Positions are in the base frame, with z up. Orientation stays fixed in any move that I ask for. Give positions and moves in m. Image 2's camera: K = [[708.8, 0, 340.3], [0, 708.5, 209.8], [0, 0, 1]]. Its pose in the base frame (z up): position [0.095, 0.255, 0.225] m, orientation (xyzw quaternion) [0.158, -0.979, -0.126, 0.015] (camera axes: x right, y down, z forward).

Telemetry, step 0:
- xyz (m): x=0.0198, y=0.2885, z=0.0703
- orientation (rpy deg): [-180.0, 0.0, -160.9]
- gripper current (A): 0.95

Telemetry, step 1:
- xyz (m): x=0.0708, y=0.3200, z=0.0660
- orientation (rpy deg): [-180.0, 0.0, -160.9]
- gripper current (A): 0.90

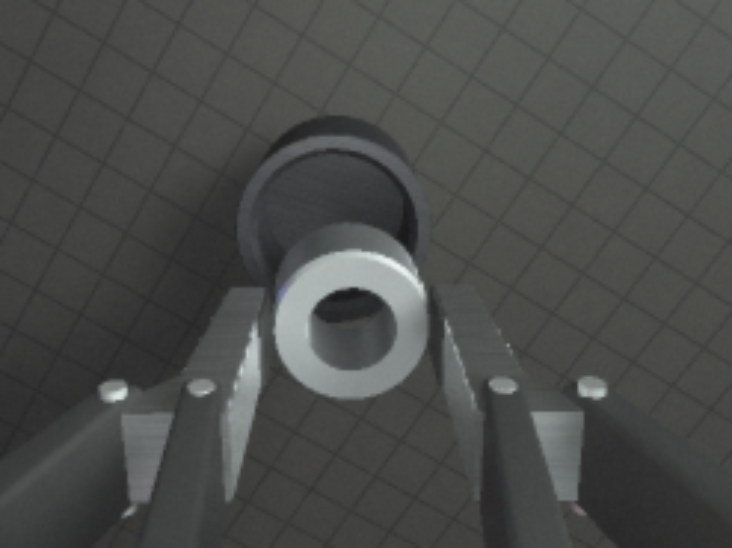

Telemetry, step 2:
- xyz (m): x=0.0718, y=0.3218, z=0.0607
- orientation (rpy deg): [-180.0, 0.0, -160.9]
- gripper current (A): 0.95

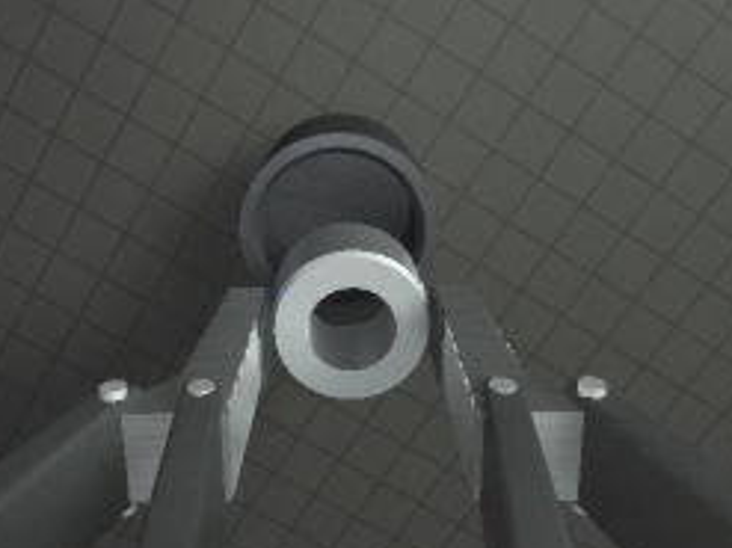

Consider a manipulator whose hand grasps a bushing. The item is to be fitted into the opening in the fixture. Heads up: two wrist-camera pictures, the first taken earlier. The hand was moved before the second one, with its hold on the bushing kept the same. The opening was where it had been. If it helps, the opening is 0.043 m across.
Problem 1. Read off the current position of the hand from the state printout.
x=0.0718, y=0.3218, z=0.0607
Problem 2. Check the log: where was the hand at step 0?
x=0.0198, y=0.2885, z=0.0703
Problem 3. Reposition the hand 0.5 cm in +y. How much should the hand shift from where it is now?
x=0.0000, y=0.0050, z=0.0000
